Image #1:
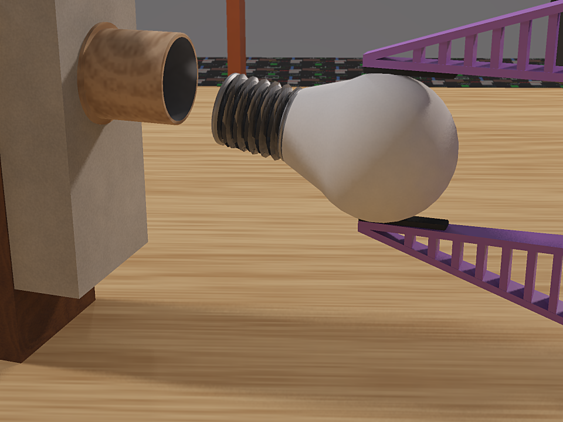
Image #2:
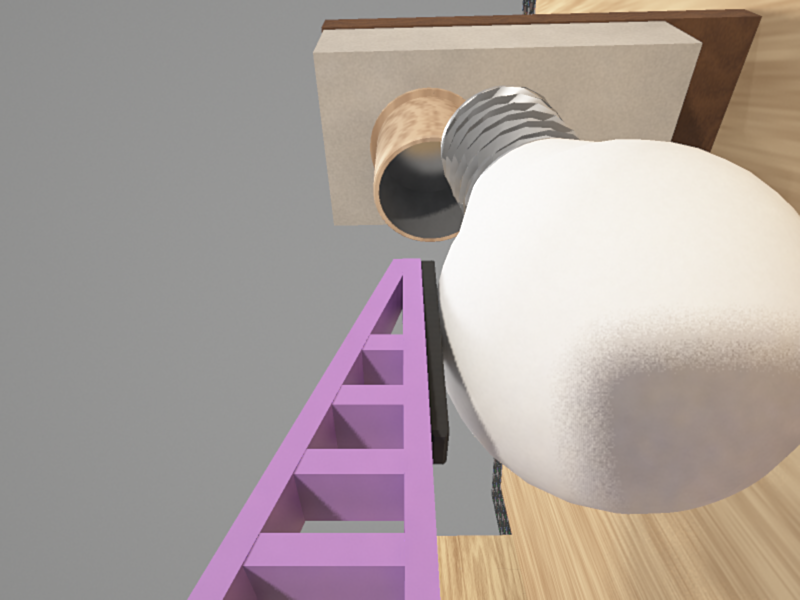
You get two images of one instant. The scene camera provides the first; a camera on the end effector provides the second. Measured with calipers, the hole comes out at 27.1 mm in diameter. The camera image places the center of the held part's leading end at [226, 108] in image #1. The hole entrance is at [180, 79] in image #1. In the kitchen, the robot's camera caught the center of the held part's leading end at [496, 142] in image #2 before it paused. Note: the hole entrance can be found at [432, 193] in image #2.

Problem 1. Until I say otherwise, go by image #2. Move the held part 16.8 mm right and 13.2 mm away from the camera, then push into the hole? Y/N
No. That move goes the wrong way. Tilt the held part's tail end 7° left and 5° towards the camera, pivoting on its leading end. Shift the held part 16.8 mm left and 13.2 mm away from the camera. Then slide it straight in.

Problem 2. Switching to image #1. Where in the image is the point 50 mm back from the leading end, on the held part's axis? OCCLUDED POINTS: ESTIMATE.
[365, 143]

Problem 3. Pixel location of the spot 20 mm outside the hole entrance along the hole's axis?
[238, 83]

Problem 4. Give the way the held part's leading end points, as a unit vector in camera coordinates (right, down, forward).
[-0.92, -0.26, 0.29]

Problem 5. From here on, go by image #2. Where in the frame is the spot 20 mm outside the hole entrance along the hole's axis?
[436, 236]

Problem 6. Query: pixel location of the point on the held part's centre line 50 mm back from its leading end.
[592, 295]

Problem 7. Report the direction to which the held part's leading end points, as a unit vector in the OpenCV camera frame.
[-0.14, -0.67, 0.73]

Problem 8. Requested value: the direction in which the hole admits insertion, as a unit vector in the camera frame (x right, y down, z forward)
[0.00, -0.64, 0.77]

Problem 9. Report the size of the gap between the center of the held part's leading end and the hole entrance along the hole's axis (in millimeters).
9.0 mm

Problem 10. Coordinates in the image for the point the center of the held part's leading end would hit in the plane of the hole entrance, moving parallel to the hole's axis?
[490, 126]

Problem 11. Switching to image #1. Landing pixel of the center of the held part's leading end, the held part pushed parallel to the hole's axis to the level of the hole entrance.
[202, 106]

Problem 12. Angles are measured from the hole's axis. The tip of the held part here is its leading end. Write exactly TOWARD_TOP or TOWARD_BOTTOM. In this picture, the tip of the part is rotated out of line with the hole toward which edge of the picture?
TOWARD_TOP

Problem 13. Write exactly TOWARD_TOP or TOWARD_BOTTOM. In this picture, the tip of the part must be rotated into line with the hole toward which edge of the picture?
TOWARD_BOTTOM
